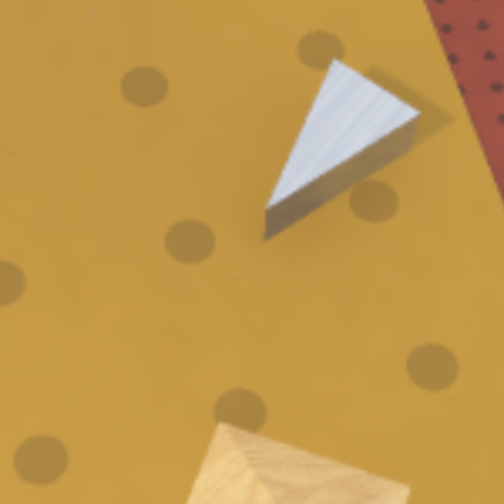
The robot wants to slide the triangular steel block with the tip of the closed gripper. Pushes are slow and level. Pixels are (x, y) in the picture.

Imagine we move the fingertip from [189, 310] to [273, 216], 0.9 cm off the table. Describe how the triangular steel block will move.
It slides along with almost no turn.
